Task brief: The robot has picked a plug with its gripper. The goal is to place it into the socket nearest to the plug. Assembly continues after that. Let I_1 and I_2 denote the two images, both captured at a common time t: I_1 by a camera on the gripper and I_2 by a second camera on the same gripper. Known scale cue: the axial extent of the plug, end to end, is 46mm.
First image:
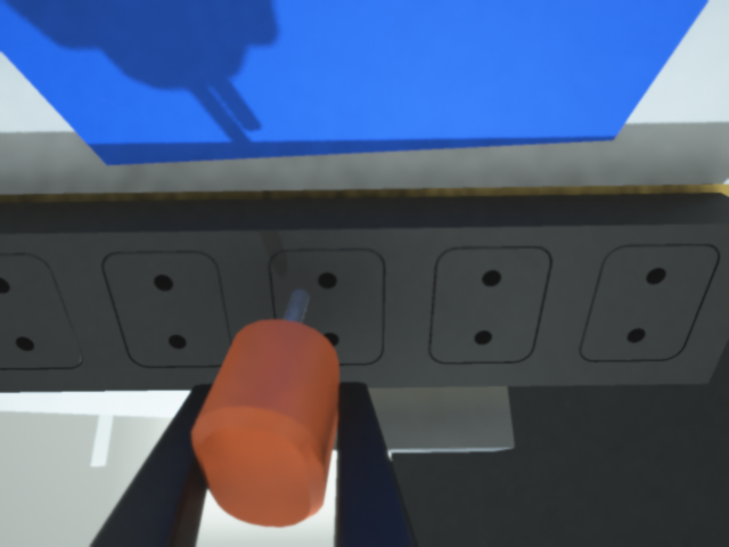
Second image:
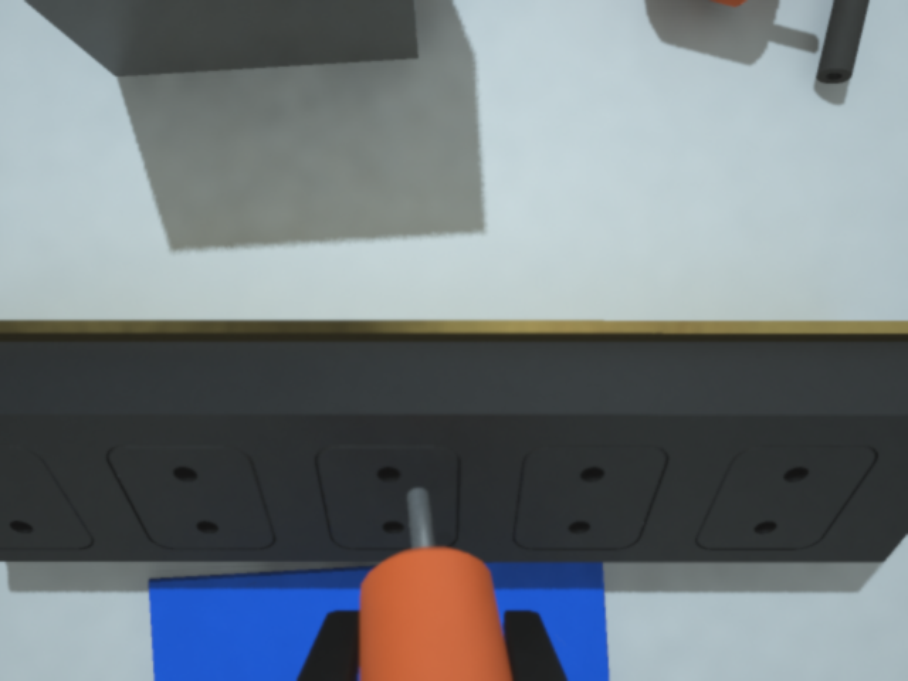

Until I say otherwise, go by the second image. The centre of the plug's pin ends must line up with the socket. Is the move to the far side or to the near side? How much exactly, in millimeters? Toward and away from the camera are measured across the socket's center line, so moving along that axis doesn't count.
Far side, 1 mm
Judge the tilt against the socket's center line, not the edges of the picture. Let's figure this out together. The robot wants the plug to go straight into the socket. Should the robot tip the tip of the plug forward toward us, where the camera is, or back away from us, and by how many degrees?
Forward toward us, 5.2 degrees.
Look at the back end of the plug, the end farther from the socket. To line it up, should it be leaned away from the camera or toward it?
Away
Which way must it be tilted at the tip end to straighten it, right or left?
right
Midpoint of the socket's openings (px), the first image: (328, 311)
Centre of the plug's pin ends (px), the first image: (303, 324)
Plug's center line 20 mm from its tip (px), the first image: (287, 380)
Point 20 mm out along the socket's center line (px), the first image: (325, 358)
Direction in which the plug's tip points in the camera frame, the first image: [0.10, -0.56, 0.82]
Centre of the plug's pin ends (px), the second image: (418, 524)
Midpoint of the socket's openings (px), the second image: (391, 502)
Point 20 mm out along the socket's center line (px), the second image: (384, 587)
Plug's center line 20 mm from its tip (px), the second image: (427, 610)
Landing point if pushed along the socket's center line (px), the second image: (419, 501)
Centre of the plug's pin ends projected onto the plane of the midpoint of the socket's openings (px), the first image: (305, 312)
